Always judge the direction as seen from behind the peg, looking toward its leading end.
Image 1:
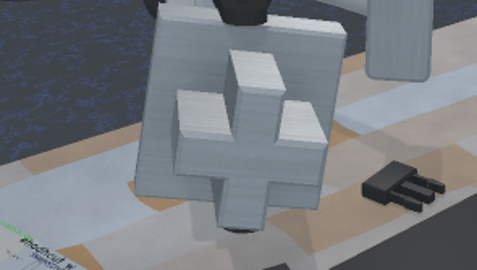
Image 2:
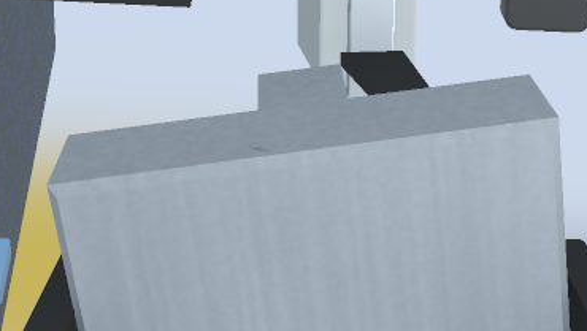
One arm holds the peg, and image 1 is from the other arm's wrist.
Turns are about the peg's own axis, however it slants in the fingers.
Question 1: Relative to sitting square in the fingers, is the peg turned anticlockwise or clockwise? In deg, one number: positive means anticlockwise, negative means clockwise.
+7.6
